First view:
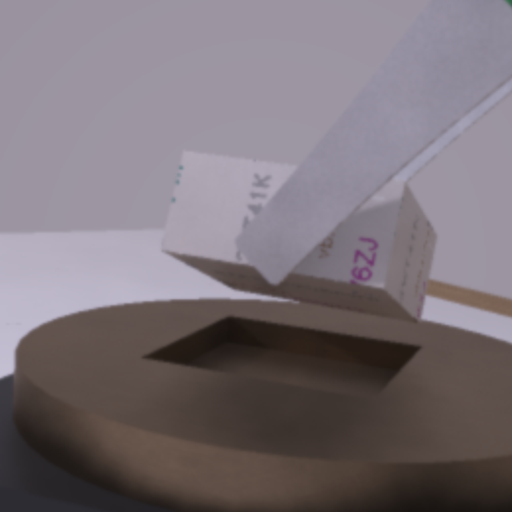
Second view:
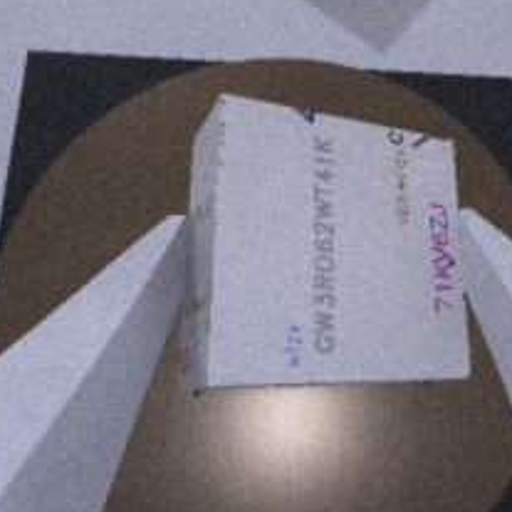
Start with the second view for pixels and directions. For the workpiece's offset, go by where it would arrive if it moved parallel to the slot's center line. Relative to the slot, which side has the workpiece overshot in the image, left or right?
Left

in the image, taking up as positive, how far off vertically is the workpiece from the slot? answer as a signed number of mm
-2 mm

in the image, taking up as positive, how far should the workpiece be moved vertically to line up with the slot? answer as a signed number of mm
+2 mm

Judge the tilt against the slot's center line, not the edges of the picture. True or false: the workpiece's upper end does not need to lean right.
true
